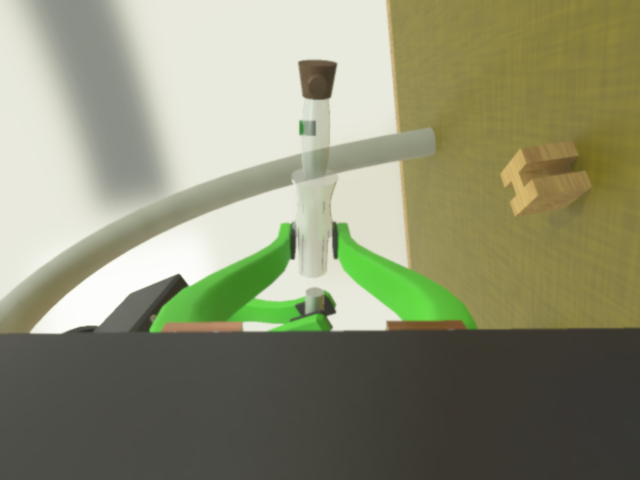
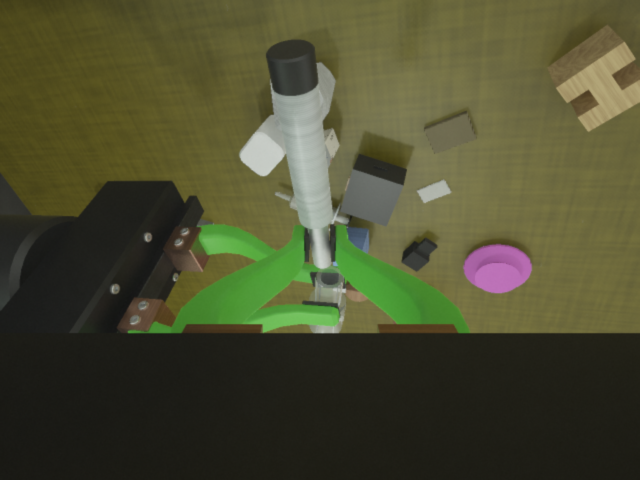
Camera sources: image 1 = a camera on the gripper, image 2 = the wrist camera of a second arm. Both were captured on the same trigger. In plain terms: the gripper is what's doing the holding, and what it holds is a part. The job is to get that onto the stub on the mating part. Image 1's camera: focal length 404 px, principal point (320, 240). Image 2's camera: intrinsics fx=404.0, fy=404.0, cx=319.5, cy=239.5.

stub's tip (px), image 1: (314, 291)
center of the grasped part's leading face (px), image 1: (312, 269)
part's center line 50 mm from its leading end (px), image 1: (315, 160)
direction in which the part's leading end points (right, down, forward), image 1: [-0.03, 0.84, 0.53]
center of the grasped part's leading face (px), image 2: (329, 276)
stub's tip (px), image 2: (322, 261)
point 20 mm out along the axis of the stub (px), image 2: (327, 287)
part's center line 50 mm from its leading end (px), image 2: (325, 328)
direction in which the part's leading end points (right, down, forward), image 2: [0.03, -0.63, -0.78]
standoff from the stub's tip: 9.8 mm
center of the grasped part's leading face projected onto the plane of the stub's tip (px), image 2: (327, 263)
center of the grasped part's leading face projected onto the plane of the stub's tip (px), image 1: (312, 289)

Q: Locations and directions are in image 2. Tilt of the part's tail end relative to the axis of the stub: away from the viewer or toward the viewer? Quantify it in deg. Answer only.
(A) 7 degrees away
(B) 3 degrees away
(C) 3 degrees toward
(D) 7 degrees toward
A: B

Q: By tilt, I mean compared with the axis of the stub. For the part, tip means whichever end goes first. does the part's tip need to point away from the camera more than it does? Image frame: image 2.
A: yes

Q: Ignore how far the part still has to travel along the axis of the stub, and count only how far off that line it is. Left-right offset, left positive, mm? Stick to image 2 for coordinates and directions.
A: -1.9 mm

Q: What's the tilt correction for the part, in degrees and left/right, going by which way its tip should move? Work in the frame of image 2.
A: 7° left

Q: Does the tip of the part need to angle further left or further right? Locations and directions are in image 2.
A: Further left

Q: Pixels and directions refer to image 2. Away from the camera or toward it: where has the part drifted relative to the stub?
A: Toward it

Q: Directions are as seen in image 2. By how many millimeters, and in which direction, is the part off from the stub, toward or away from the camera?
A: 1.7 mm toward the camera
